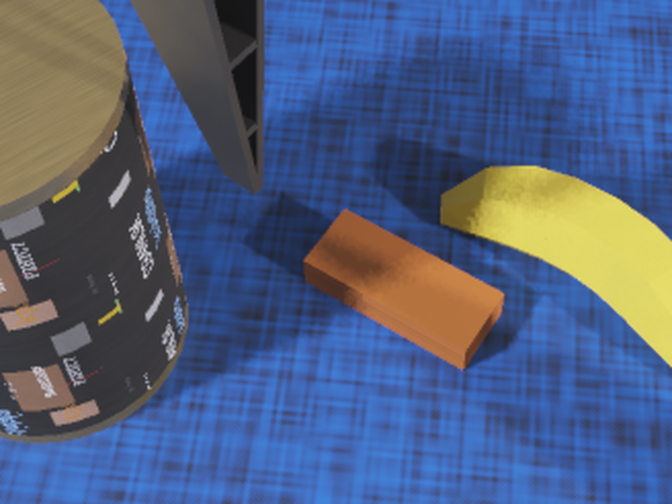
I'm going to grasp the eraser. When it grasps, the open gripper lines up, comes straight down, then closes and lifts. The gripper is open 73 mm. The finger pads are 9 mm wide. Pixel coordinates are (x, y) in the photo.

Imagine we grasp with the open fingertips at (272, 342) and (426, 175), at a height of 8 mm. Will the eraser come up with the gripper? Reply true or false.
true
